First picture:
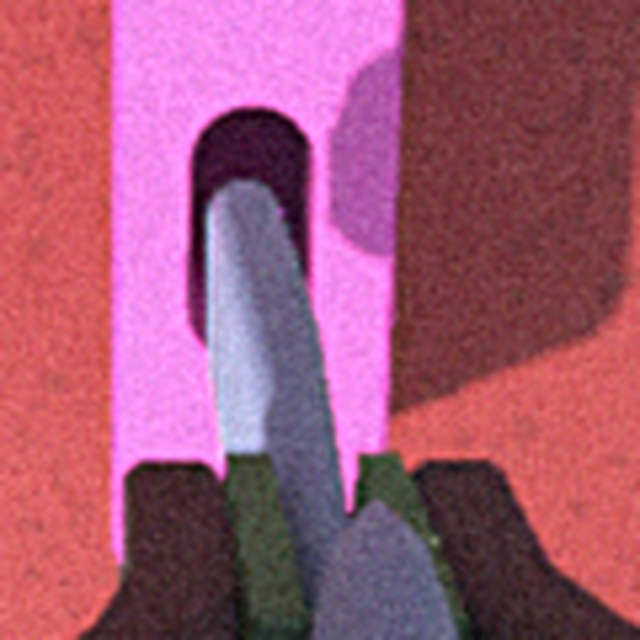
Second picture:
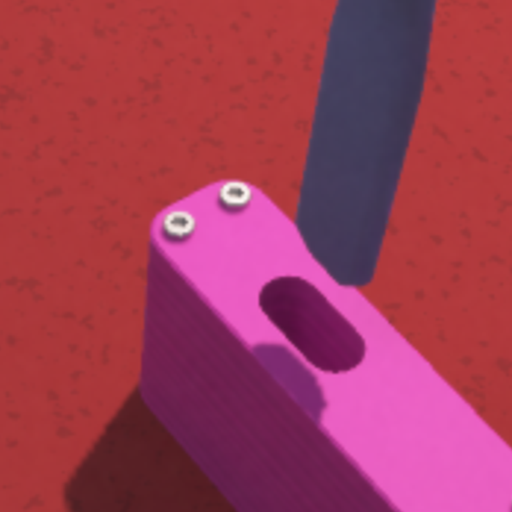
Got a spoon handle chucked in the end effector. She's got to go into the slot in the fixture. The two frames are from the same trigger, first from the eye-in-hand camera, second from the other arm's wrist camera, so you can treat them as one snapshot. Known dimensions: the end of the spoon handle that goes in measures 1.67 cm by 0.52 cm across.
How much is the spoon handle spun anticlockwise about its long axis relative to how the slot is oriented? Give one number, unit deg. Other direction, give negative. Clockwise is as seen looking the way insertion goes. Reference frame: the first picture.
0
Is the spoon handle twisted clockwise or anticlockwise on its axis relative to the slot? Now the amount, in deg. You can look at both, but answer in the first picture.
0°
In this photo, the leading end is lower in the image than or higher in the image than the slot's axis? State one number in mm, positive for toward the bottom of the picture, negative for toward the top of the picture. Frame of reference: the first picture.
-0.4
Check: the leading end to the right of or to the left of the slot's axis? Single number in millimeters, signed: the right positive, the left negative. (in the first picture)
-0.9
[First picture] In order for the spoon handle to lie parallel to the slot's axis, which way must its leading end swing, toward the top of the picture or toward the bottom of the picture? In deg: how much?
up, 3°
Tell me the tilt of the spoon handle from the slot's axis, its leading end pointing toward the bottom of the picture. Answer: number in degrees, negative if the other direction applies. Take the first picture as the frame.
3
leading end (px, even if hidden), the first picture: (239, 279)
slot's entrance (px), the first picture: (250, 237)
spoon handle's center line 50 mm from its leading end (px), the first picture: (282, 453)
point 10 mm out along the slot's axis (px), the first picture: (250, 267)
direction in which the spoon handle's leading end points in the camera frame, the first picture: [0.00, -0.31, 0.95]
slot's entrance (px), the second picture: (311, 323)
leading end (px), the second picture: (330, 263)
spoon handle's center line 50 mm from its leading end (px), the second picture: (381, 31)
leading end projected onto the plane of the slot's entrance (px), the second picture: (317, 322)
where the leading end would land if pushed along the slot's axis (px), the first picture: (240, 232)
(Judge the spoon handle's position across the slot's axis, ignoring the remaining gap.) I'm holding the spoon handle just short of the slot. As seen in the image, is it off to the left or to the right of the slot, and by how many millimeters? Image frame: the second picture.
To the right, 0.9 mm
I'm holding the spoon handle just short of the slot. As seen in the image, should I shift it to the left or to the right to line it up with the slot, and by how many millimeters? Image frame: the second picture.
To the left, 0.9 mm
